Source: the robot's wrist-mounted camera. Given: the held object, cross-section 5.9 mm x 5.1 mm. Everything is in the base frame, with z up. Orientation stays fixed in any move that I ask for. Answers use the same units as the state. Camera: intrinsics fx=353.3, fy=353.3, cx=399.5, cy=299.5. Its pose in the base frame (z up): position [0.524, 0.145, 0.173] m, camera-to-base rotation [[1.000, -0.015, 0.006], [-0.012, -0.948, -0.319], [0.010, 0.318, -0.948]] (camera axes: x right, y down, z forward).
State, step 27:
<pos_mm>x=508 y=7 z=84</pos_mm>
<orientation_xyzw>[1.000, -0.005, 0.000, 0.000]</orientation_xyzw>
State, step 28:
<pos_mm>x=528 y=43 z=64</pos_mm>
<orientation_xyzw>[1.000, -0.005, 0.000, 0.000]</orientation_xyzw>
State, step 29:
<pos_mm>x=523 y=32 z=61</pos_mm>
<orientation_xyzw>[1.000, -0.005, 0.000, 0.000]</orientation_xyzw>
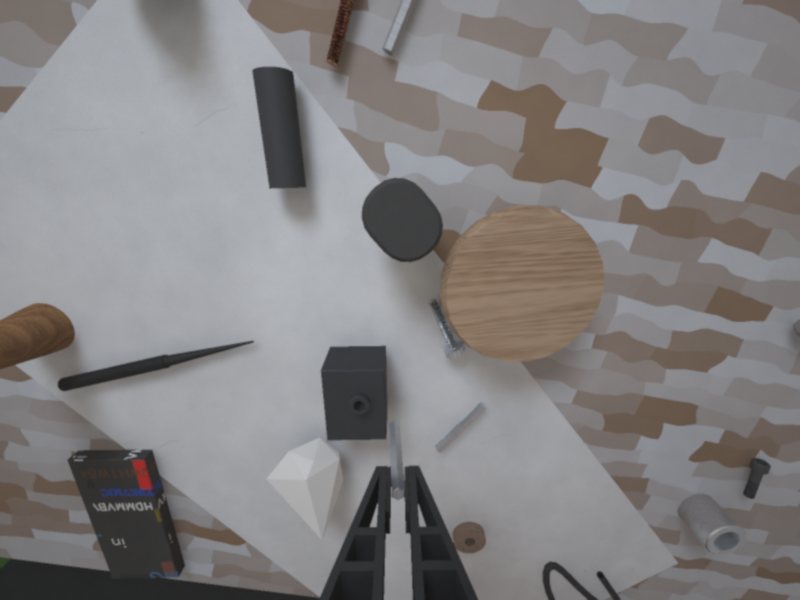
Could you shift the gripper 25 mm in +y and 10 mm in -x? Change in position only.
x=-10 y=25 z=0
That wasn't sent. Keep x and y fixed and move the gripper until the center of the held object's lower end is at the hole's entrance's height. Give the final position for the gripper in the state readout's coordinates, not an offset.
x=523 y=32 z=49
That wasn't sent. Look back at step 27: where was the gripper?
x=508 y=7 z=84
